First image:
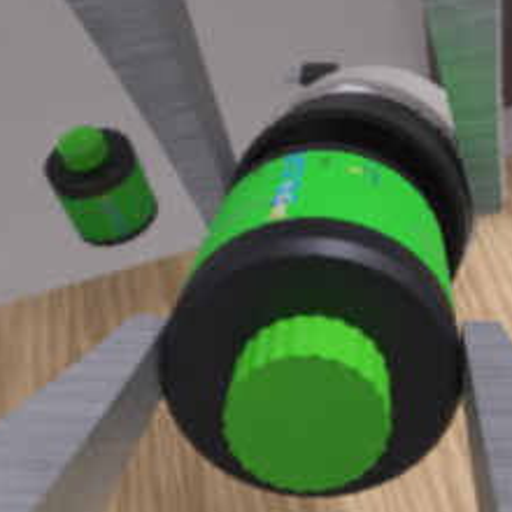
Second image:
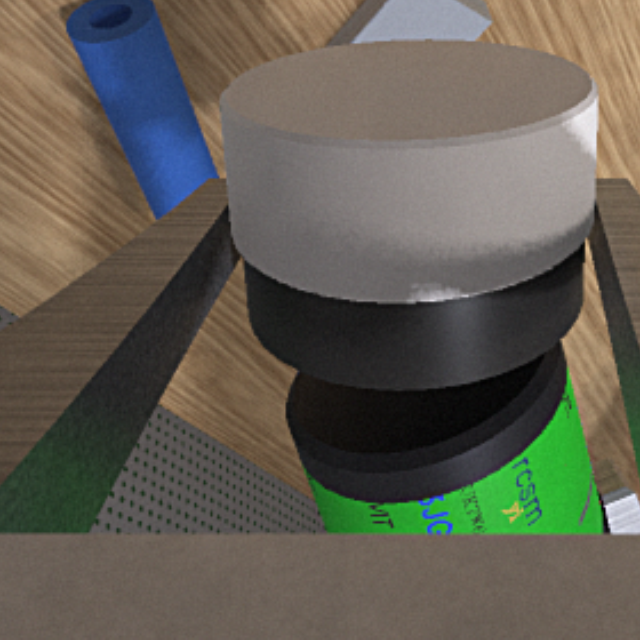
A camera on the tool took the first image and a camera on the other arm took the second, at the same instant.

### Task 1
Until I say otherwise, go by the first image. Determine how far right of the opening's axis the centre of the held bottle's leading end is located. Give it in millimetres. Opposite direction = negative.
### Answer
0
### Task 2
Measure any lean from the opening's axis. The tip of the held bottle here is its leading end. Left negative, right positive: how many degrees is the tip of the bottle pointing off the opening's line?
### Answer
-13°
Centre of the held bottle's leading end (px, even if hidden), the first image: (327, 248)
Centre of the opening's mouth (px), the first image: (343, 227)
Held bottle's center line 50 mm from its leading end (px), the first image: (314, 363)
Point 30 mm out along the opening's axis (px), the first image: (308, 280)
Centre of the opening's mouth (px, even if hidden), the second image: (418, 286)
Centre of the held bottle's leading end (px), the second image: (420, 354)
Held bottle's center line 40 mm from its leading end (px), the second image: (468, 513)
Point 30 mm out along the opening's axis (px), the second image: (422, 422)
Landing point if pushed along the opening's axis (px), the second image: (419, 287)
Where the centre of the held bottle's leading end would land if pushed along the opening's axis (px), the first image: (342, 225)
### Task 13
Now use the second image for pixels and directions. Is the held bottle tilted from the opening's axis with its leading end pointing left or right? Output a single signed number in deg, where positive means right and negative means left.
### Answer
-13
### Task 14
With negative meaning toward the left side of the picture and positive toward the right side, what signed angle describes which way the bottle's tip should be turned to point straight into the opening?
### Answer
+13°
